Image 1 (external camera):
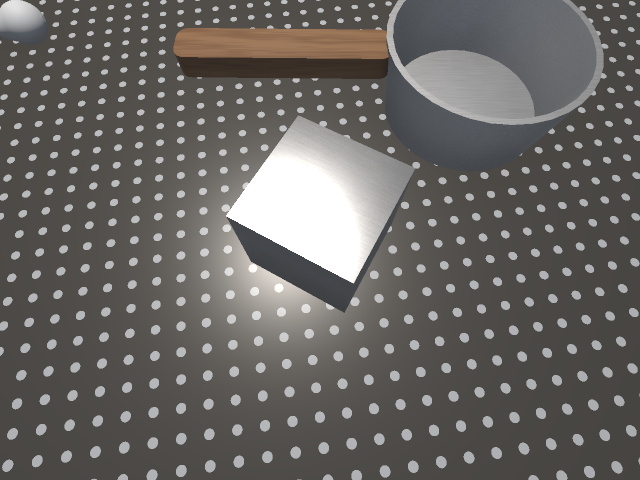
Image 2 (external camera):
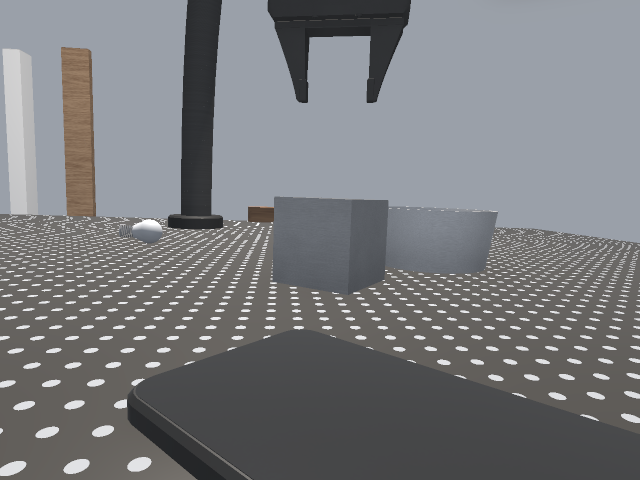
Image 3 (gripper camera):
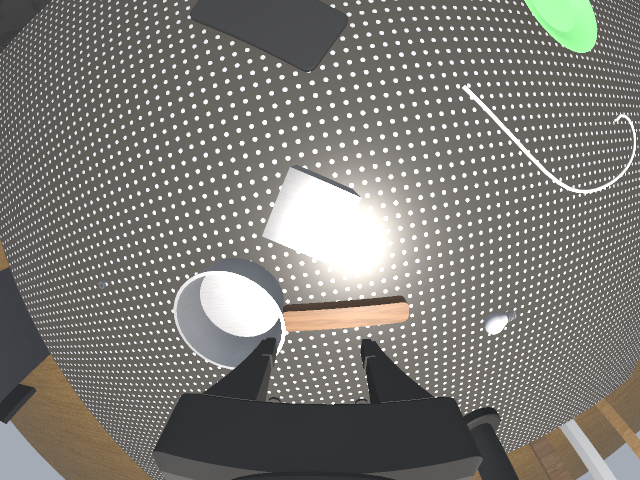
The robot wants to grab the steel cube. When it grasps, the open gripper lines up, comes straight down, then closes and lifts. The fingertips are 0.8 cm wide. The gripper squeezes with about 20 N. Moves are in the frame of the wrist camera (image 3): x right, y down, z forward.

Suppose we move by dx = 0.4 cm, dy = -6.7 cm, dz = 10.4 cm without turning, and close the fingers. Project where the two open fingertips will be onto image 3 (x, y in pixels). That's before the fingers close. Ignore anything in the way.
(296, 234) and (350, 235)

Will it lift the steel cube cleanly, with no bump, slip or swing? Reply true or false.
false
